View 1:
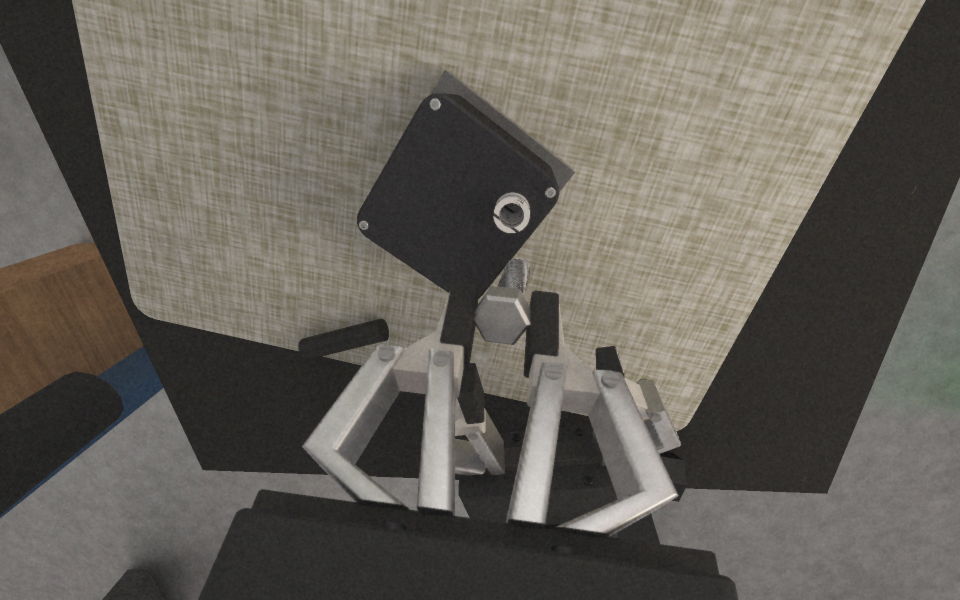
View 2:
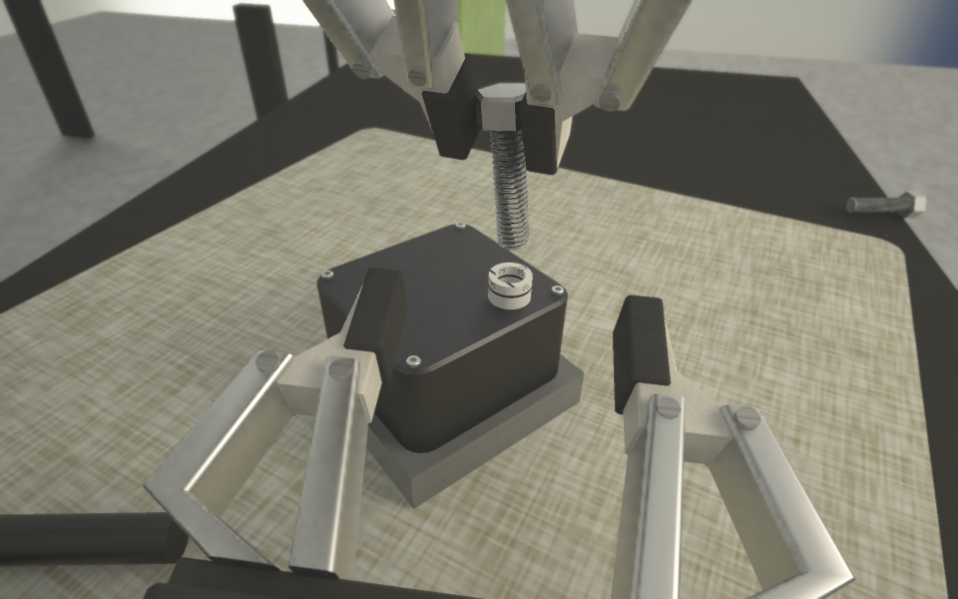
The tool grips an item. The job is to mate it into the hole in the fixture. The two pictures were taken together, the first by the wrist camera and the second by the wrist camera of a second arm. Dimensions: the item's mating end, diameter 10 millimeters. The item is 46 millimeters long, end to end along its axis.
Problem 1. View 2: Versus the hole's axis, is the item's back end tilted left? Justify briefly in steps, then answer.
Tip at (513, 242)
30 mm back along its center line: (508, 148)
If it were straight, that would be at (518, 149)
The difference has a component of 10.0 px left
At about 3.6 px/mm, that's 10.0 / 3.6 = 2.8 mm
Its back end leans asin(2.8 / 30) = 5° that way, so its tip points right
So: yes
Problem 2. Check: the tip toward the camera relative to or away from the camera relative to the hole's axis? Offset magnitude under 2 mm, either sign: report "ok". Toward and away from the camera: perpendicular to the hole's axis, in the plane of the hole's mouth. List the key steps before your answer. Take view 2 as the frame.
View 2: tip at (513, 242), hole at (510, 274)
View 1: tip at (518, 269), hole at (511, 215)
Let g be the gap along the axis, d the offset away from view 2's camera, and s the offset to the right in view 2
s ≈ 0.3 mm
In view 2 it looks 9.8 mm out along the axis: 0.83 g + 0.56 d = 9.8
In view 1 it looks 20.3 mm out along the axis: 0.25 g - 0.92 d - 0.29 s = 20.3
Solving: g = 22.6 mm, d = -16.0 mm
So: toward
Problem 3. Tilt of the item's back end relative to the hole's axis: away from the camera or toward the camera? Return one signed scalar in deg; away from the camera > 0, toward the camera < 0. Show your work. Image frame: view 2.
Tip at (513, 242)
30 mm back along its center line: (508, 148)
If it were straight, that would be at (518, 149)
The difference has a component of 1.7 px away from the camera
At about 1.4 px/mm, that's 1.7 / 1.4 = 1.2 mm
Its back end leans asin(1.2 / 30) = 2° that way, so its tip points toward the camera
So: 2
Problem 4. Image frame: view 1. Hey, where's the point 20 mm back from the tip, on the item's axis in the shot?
(511, 288)
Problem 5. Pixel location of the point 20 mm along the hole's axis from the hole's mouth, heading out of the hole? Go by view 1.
(509, 228)
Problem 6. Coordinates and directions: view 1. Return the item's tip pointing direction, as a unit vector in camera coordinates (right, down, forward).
[0.20, -0.41, 0.89]
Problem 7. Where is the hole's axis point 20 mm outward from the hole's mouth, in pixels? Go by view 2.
(513, 225)
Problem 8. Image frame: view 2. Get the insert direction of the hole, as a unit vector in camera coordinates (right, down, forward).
[-0.01, 0.80, 0.60]
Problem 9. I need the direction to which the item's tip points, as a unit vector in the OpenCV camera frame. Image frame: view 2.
[0.08, 0.83, 0.56]
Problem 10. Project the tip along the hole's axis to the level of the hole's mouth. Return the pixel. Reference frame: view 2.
(510, 301)
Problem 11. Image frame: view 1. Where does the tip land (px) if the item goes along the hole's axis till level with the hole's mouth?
(518, 250)
